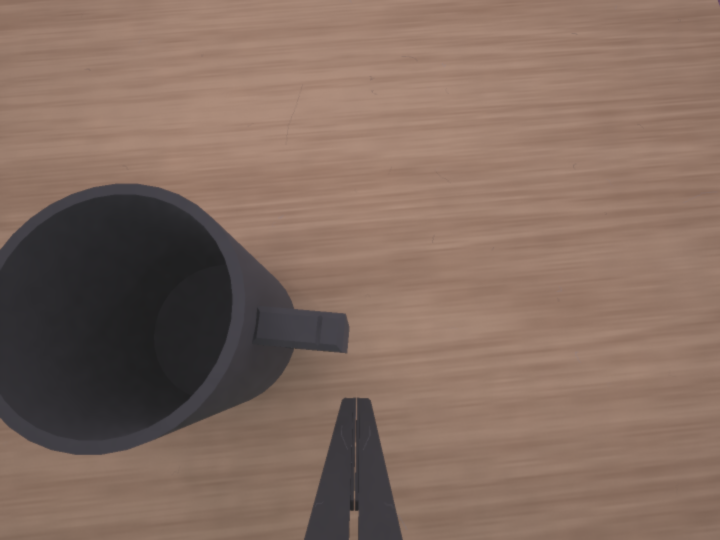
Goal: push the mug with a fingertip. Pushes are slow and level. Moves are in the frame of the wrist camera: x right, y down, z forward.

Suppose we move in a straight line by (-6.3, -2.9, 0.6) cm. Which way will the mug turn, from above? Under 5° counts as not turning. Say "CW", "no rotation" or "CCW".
no rotation

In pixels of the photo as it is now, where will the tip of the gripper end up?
(200, 324)

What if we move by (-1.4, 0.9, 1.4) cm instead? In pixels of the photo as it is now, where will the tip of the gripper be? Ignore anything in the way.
(322, 411)

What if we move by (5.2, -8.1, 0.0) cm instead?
(490, 193)

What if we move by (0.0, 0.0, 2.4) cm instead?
(356, 383)

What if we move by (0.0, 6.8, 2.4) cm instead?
(356, 535)
